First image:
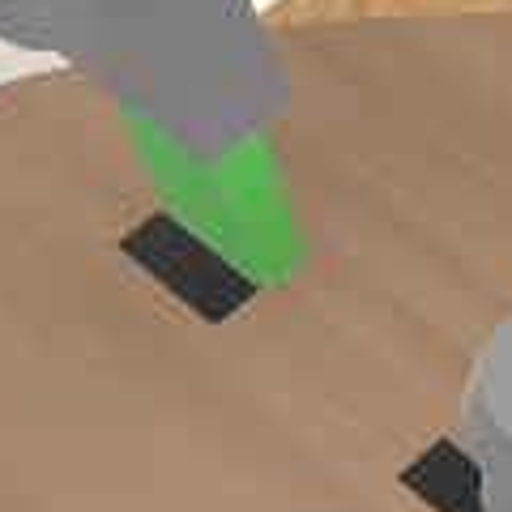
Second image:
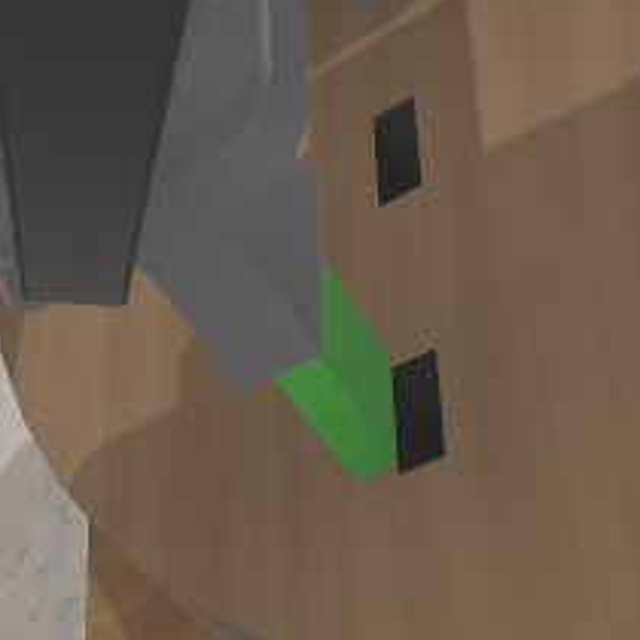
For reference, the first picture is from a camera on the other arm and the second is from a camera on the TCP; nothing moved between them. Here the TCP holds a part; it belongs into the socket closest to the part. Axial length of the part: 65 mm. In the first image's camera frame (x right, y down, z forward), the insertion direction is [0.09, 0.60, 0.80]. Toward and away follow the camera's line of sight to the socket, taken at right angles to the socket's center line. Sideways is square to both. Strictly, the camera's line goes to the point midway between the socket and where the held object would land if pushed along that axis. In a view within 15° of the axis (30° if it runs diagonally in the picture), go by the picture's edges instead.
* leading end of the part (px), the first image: [234, 236]
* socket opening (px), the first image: [186, 266]
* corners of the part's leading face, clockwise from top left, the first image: [168, 215], [208, 185], [301, 258], [261, 290]
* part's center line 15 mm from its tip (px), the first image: [181, 105]
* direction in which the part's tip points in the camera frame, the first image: [0.09, 0.59, 0.80]
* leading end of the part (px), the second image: [373, 421]
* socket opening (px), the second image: [417, 411]
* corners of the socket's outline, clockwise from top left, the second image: [390, 368], [436, 347], [445, 456], [398, 475]
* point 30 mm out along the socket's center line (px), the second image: [253, 172]
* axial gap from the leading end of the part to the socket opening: 0 mm
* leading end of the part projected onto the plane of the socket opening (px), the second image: [374, 422]
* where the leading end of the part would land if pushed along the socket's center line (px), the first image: [234, 238]
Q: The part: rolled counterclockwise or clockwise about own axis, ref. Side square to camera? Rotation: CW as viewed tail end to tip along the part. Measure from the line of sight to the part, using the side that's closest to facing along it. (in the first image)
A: counterclockwise
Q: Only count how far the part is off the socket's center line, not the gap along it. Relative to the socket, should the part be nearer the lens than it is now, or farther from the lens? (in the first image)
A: Nearer
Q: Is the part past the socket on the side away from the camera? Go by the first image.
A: Yes
